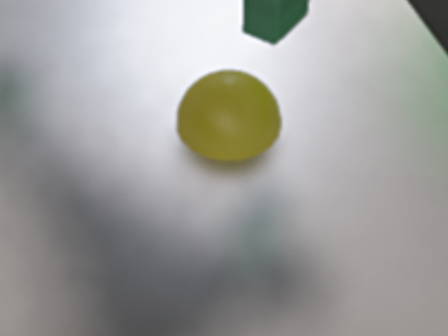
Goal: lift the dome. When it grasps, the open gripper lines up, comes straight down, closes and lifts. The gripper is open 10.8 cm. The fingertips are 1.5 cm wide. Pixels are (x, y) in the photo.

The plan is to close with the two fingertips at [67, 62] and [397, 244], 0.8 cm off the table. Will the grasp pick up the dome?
No
